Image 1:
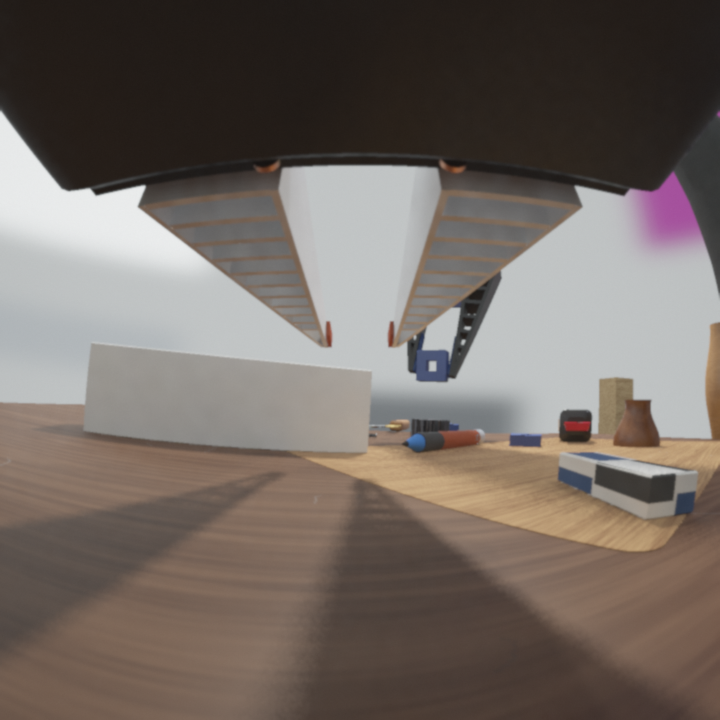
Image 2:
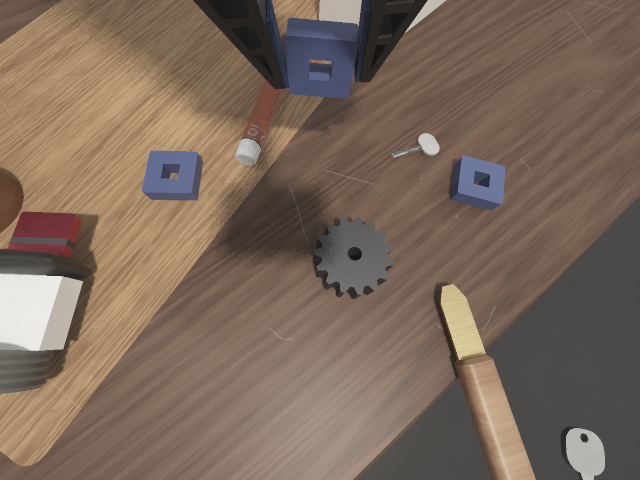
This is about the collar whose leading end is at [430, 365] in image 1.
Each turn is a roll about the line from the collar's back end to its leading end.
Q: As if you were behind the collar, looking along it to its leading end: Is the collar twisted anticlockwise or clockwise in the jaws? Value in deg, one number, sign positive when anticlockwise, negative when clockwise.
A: -6

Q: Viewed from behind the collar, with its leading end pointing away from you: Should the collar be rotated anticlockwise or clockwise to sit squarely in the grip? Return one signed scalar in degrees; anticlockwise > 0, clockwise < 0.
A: 6

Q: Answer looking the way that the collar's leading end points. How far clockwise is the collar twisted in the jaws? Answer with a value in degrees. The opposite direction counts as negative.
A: 6
